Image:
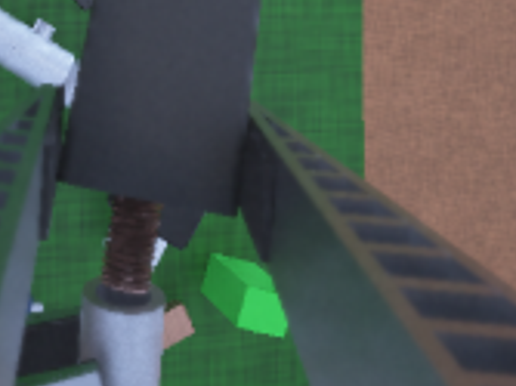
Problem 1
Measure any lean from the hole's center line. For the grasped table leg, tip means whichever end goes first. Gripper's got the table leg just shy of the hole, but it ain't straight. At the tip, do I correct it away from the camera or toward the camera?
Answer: Away
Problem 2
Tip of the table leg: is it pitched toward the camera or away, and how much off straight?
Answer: Toward, 9°
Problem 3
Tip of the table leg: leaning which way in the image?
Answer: Left
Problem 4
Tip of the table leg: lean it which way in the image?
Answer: Right
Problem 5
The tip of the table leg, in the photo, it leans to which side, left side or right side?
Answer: left
